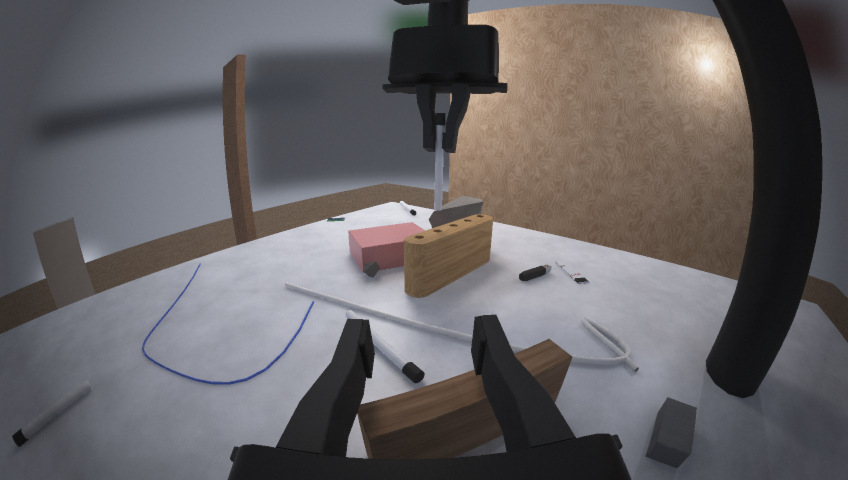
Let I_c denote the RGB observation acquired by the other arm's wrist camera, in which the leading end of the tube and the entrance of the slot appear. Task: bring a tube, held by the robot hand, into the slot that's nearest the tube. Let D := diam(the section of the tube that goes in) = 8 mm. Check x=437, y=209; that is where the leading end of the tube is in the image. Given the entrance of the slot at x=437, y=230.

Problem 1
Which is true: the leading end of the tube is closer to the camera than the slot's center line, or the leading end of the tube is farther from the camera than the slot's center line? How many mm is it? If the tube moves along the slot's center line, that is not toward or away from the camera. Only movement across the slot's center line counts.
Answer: Unclear from this view: somewhere between 9.0 mm closer and 5.0 mm farther. I'd look again from closer, or from another side.
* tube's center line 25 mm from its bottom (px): x=438, y=185
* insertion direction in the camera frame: [-0.01, 0.94, 0.34]
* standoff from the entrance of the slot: 21.8 mm
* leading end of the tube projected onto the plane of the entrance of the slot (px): x=437, y=229
